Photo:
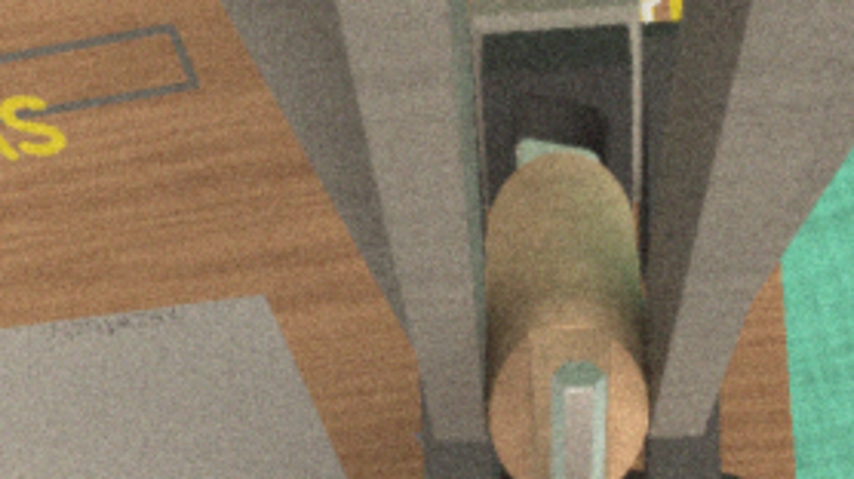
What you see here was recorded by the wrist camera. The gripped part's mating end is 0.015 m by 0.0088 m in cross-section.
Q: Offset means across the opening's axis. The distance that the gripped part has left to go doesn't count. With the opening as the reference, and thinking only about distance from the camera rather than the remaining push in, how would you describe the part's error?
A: Closer to the camera than the target
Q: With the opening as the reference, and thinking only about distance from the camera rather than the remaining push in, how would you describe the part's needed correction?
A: Further from the camera
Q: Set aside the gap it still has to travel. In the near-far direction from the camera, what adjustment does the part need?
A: Move it farther from the camera.
